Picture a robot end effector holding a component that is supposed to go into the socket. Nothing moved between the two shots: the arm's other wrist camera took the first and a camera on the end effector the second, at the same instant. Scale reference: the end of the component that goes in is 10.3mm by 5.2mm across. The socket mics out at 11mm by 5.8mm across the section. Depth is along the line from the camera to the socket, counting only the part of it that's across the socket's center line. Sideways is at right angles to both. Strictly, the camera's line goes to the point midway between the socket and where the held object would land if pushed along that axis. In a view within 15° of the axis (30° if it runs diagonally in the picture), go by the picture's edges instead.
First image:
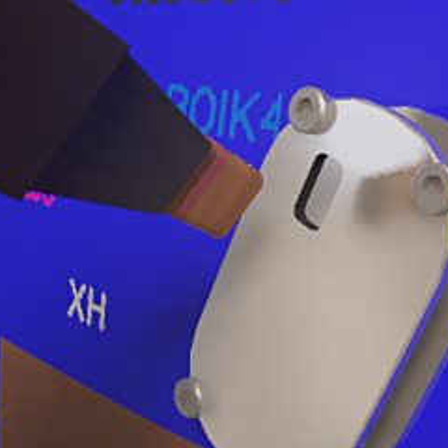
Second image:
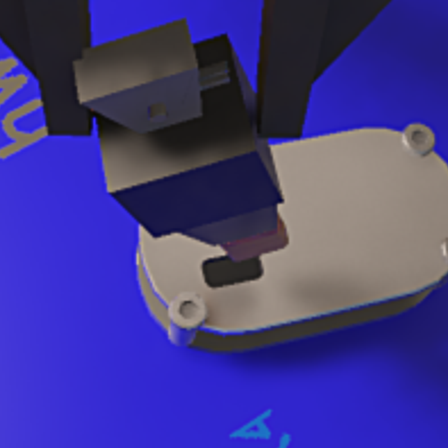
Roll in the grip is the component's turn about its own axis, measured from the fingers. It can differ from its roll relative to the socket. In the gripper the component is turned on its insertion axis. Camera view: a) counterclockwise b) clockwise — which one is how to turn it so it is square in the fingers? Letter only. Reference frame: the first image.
b
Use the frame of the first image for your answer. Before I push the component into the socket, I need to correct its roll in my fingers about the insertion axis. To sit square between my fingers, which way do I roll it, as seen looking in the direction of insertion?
Clockwise
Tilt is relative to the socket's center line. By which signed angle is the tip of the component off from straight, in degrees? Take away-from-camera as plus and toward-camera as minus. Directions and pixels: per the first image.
+10°
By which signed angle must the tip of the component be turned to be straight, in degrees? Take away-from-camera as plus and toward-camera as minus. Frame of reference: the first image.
-10°
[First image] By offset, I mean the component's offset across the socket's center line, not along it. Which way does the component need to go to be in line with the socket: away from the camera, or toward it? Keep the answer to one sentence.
It needs to go toward the camera.
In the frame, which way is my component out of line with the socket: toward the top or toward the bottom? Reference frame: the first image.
bottom
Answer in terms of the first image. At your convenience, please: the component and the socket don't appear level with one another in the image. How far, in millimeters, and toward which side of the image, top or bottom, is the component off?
Toward the bottom, 1.4 mm
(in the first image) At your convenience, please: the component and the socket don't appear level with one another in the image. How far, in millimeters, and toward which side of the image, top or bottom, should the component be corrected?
Toward the top, 1.4 mm
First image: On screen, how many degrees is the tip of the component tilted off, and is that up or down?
17°, down
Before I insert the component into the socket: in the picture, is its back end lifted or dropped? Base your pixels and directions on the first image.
Lifted
